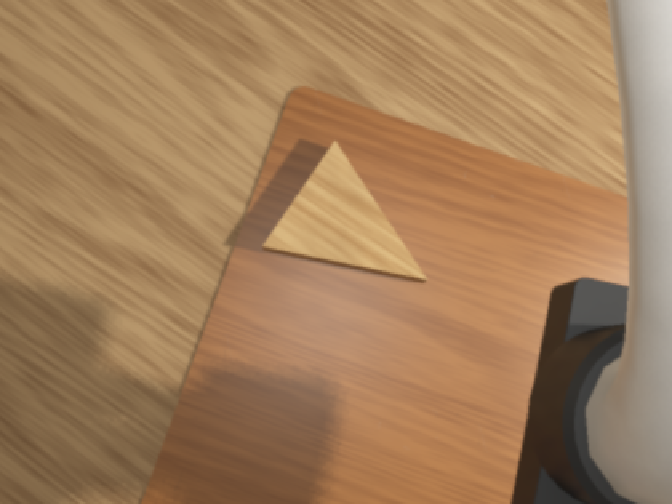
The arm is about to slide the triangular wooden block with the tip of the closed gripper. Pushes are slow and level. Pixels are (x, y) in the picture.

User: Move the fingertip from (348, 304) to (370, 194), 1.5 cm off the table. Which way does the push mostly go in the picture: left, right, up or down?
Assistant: up

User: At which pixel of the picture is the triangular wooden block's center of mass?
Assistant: (340, 224)

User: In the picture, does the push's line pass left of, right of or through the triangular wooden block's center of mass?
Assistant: Right of it

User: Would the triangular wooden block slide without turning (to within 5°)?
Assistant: No
